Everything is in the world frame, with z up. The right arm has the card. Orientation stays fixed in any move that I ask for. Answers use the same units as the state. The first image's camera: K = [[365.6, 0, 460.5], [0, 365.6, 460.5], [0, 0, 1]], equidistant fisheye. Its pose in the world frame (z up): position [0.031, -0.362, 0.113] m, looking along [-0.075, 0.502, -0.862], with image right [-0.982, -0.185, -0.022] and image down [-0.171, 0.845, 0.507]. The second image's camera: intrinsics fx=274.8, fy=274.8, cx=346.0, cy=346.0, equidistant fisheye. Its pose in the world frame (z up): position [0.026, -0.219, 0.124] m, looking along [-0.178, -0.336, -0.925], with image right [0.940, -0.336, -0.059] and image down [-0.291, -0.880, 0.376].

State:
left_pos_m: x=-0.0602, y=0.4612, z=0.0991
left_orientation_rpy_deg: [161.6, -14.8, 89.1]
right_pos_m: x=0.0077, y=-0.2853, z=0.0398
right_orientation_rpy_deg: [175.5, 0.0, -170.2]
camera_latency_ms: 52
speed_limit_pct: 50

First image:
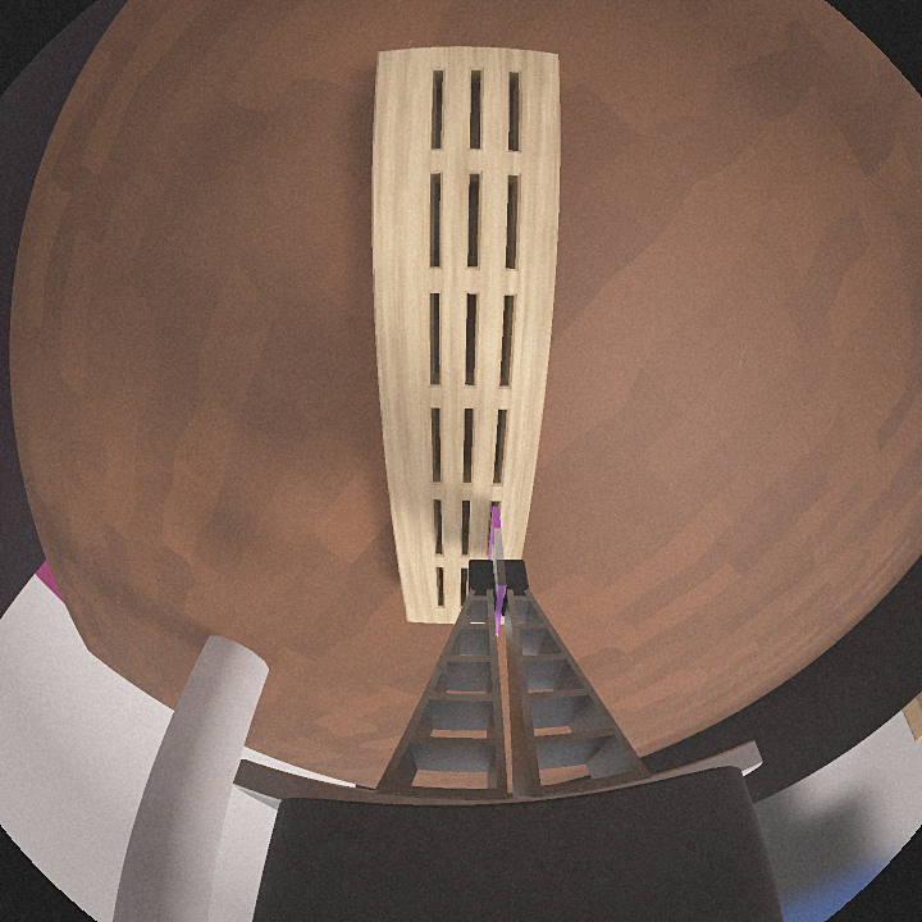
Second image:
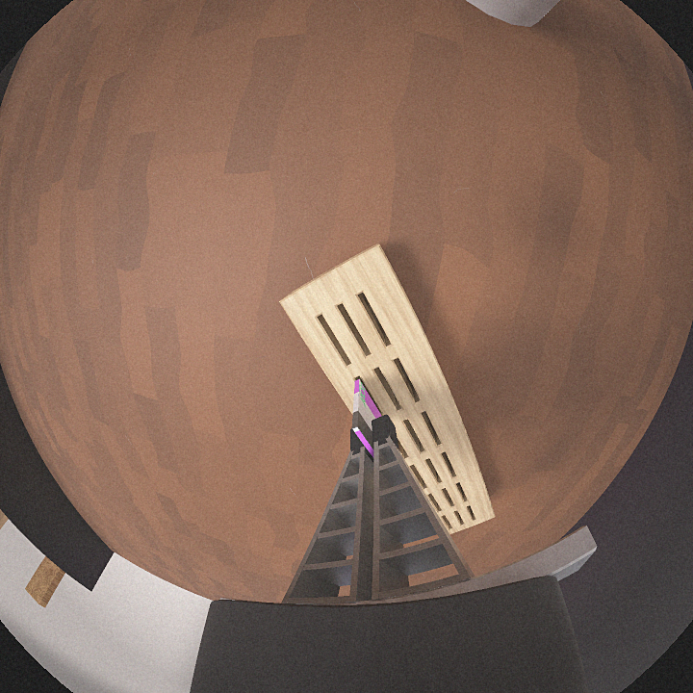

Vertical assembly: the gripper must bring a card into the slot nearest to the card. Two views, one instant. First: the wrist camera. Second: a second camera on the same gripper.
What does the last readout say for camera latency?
52 ms
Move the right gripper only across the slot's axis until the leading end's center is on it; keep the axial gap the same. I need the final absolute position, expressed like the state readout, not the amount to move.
x=0.0077, y=-0.2854, z=0.0398
